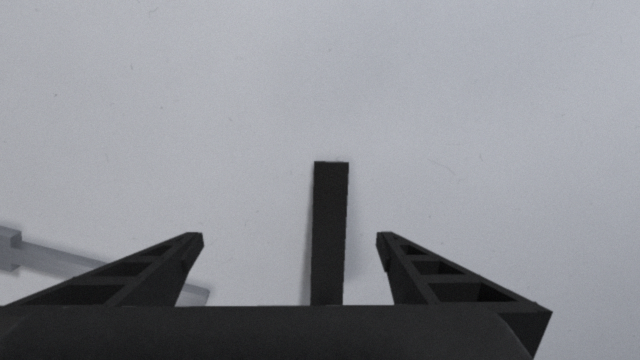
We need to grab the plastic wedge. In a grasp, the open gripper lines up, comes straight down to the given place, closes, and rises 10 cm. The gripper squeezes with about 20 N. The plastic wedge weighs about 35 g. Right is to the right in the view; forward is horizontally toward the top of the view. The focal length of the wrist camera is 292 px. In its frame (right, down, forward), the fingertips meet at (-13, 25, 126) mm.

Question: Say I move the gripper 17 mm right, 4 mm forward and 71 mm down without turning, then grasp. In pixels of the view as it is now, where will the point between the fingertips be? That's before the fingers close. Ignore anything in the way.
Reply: (323, 171)

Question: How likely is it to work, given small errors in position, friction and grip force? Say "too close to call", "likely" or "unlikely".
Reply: unlikely

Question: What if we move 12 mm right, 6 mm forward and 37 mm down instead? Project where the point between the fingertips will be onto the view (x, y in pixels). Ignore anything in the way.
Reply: (316, 190)

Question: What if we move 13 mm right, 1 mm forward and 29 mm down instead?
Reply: (319, 205)

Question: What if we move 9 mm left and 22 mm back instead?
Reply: (272, 280)

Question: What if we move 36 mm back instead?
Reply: (293, 302)
